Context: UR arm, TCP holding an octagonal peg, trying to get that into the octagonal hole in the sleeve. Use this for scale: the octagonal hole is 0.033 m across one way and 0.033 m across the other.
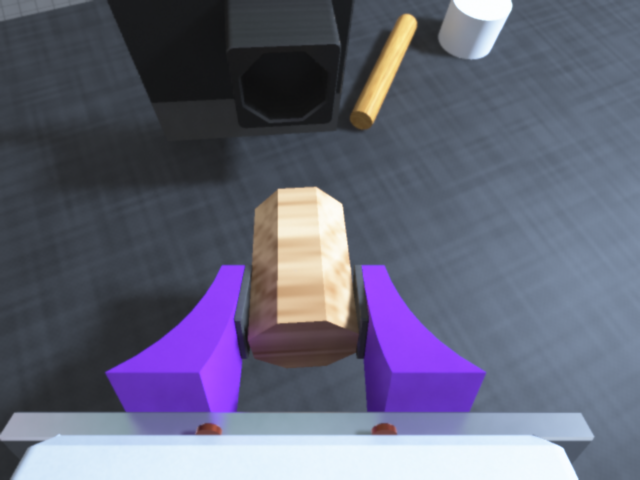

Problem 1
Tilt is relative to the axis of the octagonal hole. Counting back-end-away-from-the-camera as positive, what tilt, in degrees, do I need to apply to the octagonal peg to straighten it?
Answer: 14 degrees
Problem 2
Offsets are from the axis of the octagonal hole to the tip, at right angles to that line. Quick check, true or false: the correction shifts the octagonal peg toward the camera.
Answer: True
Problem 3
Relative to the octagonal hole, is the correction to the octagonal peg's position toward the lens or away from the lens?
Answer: Toward the lens
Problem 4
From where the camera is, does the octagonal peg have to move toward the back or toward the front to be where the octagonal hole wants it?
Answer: front
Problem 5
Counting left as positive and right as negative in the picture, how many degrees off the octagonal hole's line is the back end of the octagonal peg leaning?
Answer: 3°
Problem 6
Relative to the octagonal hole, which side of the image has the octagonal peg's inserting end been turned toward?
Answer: Right
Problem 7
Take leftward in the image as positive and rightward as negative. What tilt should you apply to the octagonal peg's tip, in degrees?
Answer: 3°
